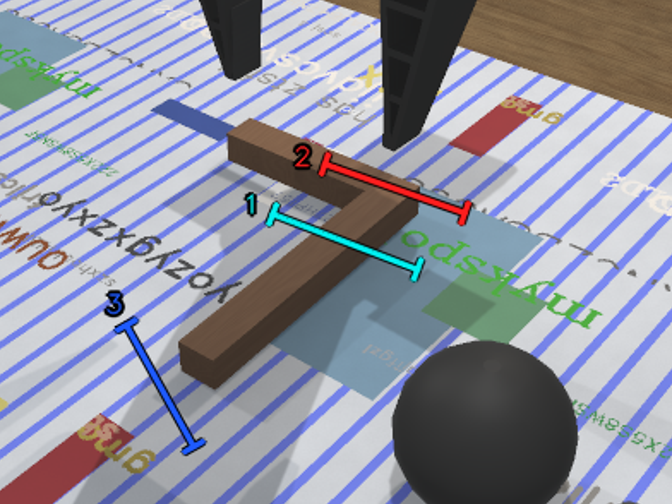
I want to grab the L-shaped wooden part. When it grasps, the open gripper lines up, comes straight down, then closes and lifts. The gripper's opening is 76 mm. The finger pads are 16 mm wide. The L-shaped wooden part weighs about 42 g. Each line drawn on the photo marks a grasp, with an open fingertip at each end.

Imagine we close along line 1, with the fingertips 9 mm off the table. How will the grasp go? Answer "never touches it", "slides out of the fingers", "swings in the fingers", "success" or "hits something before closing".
success
